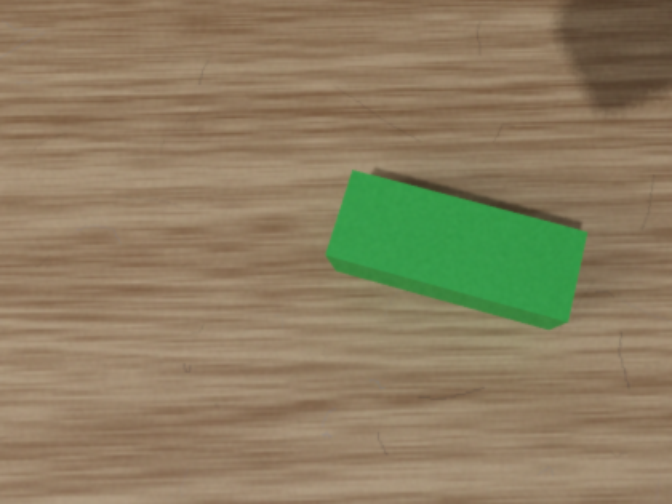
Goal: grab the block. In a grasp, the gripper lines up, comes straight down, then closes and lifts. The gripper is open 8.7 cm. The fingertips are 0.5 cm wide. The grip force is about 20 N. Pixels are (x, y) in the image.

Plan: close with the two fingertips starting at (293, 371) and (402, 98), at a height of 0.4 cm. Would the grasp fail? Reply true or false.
false
